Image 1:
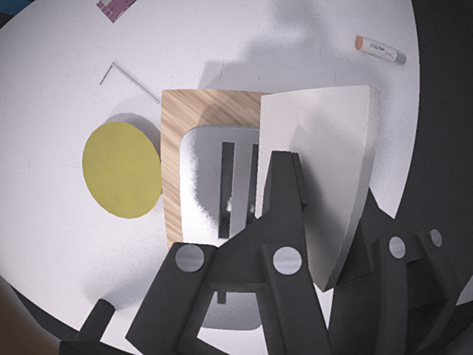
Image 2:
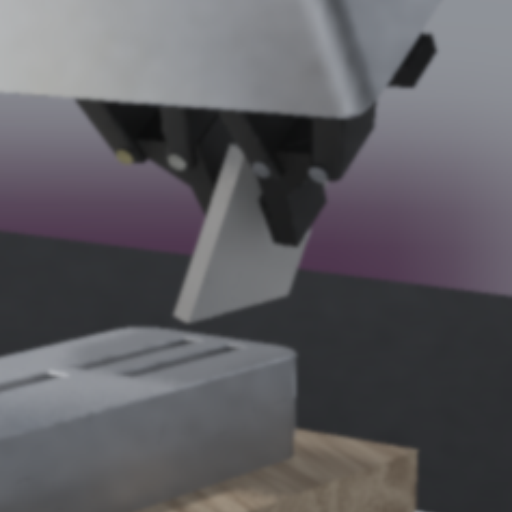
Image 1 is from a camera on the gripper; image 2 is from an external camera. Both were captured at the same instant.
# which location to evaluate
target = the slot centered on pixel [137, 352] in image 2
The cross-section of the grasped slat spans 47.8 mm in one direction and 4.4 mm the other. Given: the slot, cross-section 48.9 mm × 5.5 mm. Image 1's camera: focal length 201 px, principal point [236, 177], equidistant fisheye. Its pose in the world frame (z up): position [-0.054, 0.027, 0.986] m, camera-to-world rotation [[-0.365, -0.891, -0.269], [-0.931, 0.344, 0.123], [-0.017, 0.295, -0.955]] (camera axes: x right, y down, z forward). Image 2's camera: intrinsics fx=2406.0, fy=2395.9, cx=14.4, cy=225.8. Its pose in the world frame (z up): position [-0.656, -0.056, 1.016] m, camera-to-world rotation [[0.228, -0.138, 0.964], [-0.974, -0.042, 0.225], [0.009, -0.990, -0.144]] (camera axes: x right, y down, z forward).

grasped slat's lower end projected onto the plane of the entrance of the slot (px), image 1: [260, 154]
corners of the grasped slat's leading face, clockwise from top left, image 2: [173, 315], [273, 288], [287, 295], [188, 323]
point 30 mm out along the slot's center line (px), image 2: [139, 232]
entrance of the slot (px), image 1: [225, 195]
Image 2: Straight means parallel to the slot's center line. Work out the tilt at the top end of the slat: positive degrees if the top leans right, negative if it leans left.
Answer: +16.1°
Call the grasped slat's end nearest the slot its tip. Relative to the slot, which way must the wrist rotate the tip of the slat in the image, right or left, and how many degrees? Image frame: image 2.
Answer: Right, 16.1 degrees
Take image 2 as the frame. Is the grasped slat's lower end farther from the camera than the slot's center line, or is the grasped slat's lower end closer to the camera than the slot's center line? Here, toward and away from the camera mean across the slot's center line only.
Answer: farther
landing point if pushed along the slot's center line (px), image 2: [231, 348]
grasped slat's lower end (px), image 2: [232, 305]
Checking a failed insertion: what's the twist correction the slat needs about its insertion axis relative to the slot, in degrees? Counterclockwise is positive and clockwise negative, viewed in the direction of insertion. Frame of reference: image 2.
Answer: -2.2°
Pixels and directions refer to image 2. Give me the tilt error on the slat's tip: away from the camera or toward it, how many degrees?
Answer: Away from the camera, 10.9°
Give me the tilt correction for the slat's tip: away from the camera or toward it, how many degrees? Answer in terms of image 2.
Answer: Toward the camera, 10.9°
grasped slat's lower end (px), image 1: [263, 159]
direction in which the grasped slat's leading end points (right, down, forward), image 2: [-0.27, 0.90, 0.33]
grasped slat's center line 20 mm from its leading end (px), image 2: [256, 233]
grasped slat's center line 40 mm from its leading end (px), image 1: [340, 199]
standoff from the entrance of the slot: 11 mm
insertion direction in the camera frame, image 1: [0.02, -0.29, 0.96]
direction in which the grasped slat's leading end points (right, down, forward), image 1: [-0.32, -0.29, 0.90]
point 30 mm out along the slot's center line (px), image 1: [219, 229]
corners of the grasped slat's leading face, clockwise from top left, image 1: [260, 95], [271, 96], [264, 214], [254, 215]
